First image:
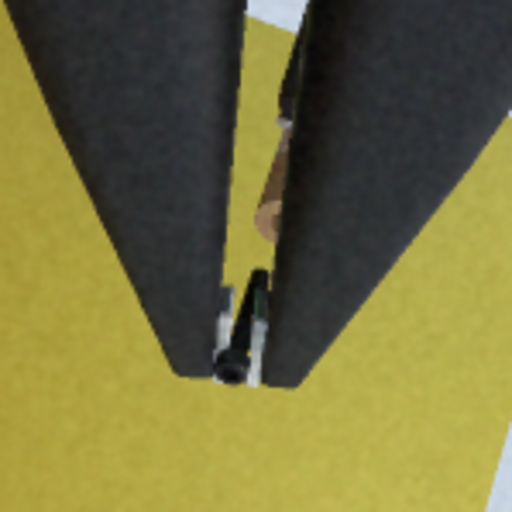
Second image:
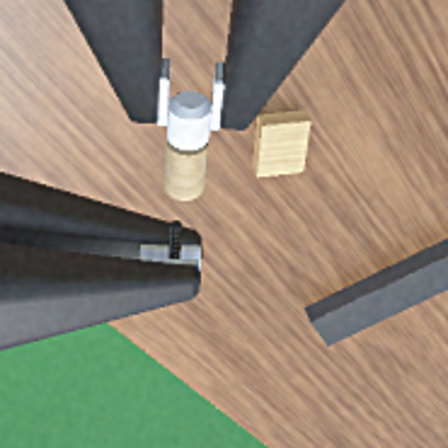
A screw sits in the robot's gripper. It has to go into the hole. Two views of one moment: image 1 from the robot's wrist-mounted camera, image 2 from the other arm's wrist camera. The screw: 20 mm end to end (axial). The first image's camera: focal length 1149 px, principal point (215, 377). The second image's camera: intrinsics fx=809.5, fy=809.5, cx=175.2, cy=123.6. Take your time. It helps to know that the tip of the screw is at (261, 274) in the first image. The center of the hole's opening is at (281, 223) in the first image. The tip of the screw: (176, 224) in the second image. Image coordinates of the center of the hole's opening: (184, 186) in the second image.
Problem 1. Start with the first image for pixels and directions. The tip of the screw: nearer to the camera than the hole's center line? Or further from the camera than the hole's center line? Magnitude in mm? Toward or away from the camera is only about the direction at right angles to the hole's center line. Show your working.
The first image: leading end at (261, 274), hole at (281, 223)
The second image: leading end at (176, 224), hole at (184, 186)
Let g be the gap along the axis, d the offset away from the first image's camera, and s the offset to the right in the first image
s ≈ -0.6 mm
In the first image it looks 7.8 mm out along the axis: 0.65 g + 0.76 d = 7.8
In the second image it looks -1.1 mm across the axis (right is positive): 0.99 d + 0.12 s = -1.1
Solving: g = 13.2 mm, d = -1.0 mm
Final answer: nearer, 1.0 mm
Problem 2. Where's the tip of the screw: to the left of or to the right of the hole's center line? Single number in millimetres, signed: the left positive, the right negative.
0.6
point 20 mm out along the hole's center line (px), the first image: (253, 313)
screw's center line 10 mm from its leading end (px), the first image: (246, 322)
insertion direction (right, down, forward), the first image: [0.23, -0.72, 0.66]
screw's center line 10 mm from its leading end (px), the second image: (174, 253)
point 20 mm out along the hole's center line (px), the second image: (179, 246)
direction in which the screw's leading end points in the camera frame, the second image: [0.04, -0.74, -0.67]
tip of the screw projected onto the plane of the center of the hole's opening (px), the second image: (179, 183)
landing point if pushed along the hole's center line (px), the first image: (279, 217)
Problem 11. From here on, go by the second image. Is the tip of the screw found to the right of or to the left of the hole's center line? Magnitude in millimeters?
left, 1.1 mm
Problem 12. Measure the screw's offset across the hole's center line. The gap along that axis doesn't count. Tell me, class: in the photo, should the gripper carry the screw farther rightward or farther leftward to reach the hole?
It should carry it farther rightward.
